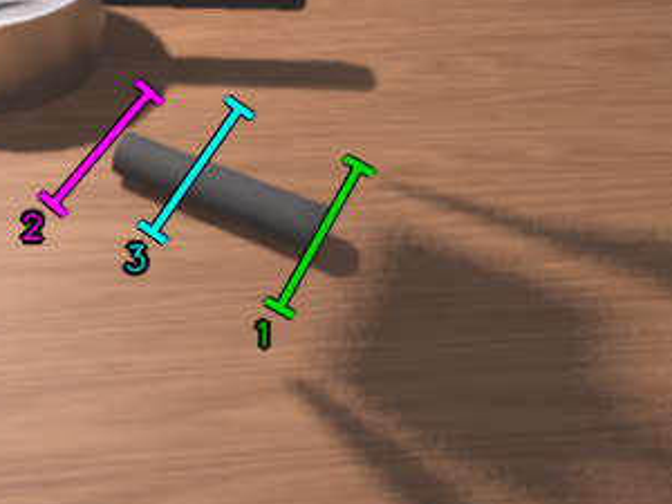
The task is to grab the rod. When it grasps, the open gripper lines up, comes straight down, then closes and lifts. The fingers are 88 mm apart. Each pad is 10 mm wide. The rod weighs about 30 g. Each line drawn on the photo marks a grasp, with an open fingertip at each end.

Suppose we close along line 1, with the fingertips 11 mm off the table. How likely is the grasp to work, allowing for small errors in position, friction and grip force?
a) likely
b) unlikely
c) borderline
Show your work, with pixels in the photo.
Open fingertips: [279, 308] and [359, 165]
Way in: clear.
The fingers overlap it by 10 mm from their tips.
Width at the pads: 20 mm
Once gripped, the pads press on it about 5° from head-on.
Weight: about 30 g
Center of mass: [216, 189], 47 mm horizontally from the middle of where it's gripped
The pads can hold that.
Answer: a
